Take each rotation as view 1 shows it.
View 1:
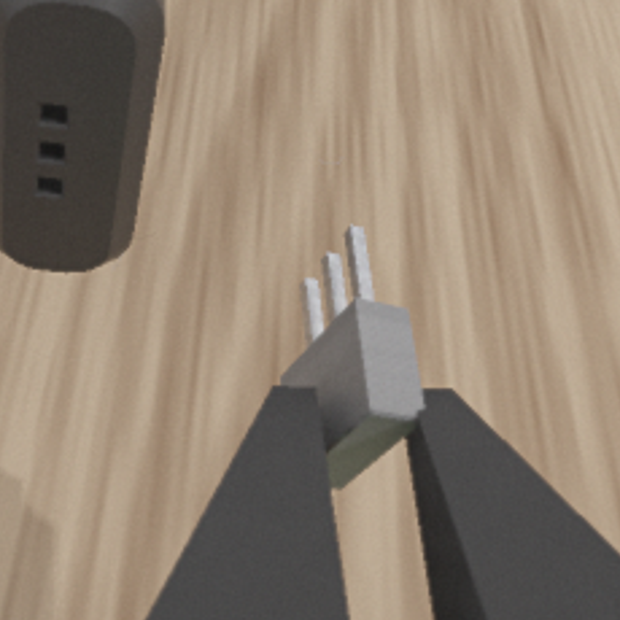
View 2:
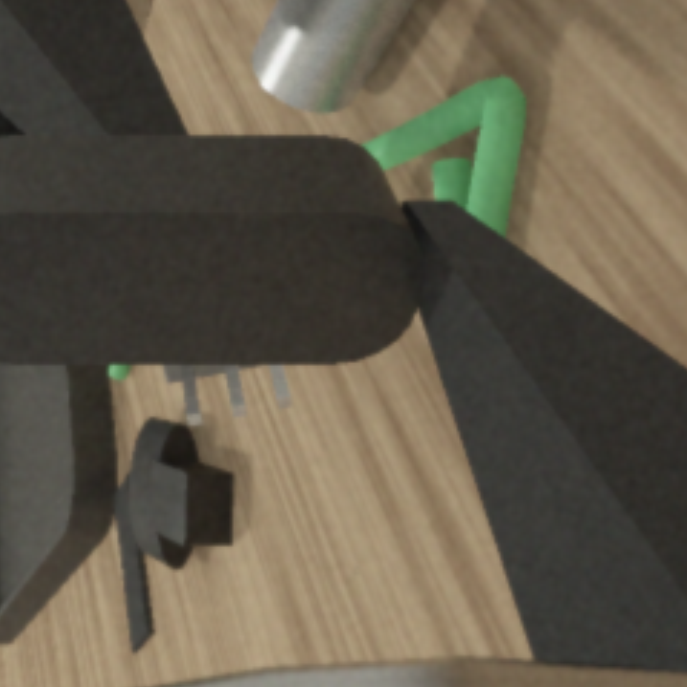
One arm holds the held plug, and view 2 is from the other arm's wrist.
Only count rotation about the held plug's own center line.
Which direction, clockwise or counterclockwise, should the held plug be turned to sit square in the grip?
Counterclockwise
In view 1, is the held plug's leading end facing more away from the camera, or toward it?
Away
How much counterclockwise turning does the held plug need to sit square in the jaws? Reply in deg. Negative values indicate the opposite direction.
24
